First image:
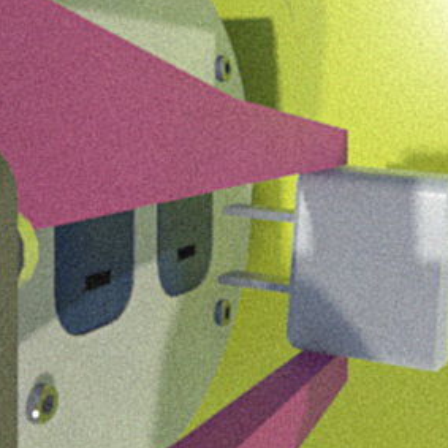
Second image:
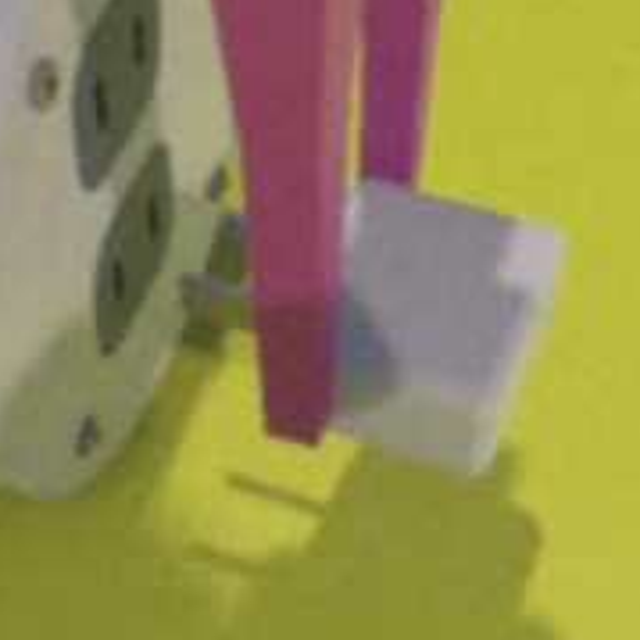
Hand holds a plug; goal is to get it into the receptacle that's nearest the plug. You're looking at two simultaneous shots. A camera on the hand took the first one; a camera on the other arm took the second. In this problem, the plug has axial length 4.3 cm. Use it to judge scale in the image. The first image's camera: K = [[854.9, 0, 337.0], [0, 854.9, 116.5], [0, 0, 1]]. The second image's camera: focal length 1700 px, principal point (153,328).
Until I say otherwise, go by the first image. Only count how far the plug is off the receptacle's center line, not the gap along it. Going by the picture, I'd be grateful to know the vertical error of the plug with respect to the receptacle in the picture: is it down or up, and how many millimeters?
Down, 3.9 mm
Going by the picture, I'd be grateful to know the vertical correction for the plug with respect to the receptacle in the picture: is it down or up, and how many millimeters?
Up, 3.9 mm
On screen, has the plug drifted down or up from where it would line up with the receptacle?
Down
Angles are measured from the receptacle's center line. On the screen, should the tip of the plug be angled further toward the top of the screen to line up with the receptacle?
No
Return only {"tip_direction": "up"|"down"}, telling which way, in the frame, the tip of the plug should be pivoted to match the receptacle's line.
{"tip_direction": "down"}
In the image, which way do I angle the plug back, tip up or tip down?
Tip down
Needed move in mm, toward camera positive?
-4.2 mm
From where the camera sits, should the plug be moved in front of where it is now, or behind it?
behind
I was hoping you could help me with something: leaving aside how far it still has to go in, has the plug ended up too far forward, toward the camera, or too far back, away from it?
forward
